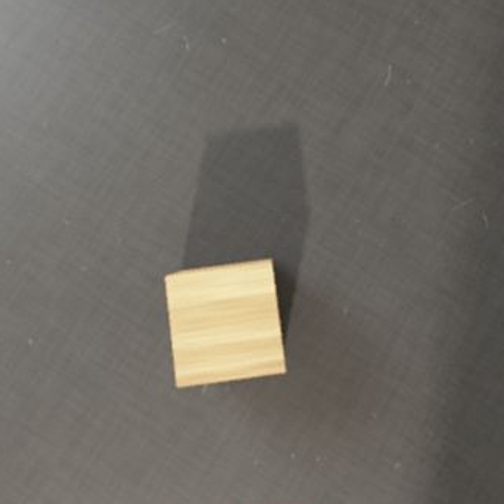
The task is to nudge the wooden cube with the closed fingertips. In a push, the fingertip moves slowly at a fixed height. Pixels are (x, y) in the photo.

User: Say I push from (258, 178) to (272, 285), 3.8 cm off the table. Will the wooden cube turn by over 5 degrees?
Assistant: Yes

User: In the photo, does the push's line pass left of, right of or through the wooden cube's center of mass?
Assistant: Right of it

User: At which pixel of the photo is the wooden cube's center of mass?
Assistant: (228, 317)

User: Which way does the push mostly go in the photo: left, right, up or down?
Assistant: down
